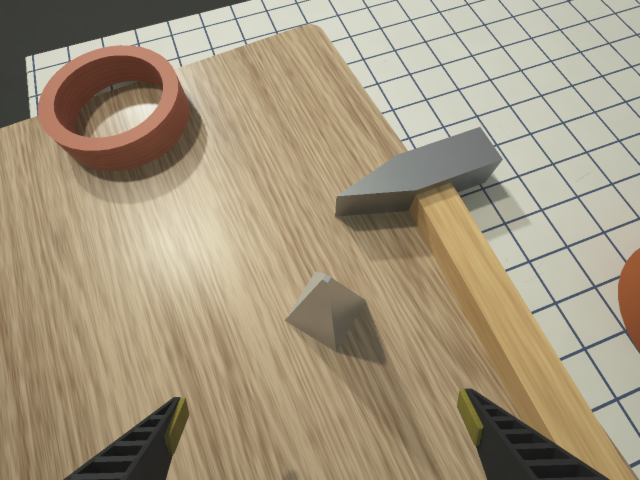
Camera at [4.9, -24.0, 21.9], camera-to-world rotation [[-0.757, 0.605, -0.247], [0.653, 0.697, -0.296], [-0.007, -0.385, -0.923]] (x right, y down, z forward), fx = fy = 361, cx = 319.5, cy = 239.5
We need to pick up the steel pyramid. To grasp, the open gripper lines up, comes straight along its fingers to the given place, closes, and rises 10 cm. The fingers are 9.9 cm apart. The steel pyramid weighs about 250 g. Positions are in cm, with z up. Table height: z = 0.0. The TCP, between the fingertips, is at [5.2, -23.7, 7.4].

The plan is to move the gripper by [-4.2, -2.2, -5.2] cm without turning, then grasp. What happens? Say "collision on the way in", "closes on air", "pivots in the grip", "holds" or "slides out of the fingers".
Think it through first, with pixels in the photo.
Open fingertips: [264, 312] and [444, 307]
Their height above the table: 2.2 cm
Way in: clear.
The fingers overlap it by 1.5 cm from their tips.
They meet a corner or a slope.
That's too steep for friction to hold.
Answer: slides out of the fingers

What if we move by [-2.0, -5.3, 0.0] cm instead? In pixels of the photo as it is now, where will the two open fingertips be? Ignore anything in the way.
[158, 267] and [391, 260]

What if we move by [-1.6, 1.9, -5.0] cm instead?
[272, 410] and [474, 403]

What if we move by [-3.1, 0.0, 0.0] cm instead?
[255, 348] and [510, 341]

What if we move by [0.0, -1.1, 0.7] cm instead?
[165, 381] and [441, 373]

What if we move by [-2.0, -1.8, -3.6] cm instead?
[227, 343] and [430, 337]
